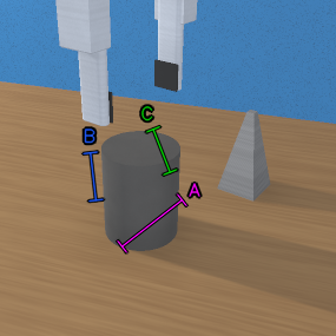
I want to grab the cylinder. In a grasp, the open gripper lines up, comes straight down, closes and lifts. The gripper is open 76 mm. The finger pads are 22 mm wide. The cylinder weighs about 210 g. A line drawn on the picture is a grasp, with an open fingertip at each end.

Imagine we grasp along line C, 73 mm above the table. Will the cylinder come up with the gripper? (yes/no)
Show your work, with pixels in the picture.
Open fingertips: [153, 129] and [170, 172]
Way in: clear.
The fingers overlap it by 4 mm from their tips.
Width at the pads: 59 mm
Once gripped, the pads press on it about 10° from head-on.
Weight: about 210 g
Center of mass: [141, 189], 16 mm horizontally from the middle of where it's gripped
The pads can hold that.
Answer: yes
